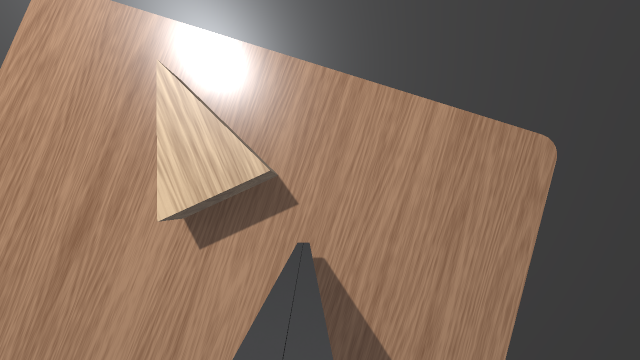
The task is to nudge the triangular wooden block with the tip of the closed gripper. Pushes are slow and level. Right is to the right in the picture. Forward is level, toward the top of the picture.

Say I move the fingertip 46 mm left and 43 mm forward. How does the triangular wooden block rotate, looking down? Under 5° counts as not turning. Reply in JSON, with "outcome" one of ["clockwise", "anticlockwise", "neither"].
{"outcome": "neither"}

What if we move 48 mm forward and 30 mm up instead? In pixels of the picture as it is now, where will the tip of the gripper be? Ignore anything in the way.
(299, 157)

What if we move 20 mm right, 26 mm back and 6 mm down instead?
(340, 299)

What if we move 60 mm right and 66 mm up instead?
(497, 304)

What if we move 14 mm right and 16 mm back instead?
(329, 286)

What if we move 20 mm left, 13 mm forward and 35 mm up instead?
(250, 241)

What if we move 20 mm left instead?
(267, 255)
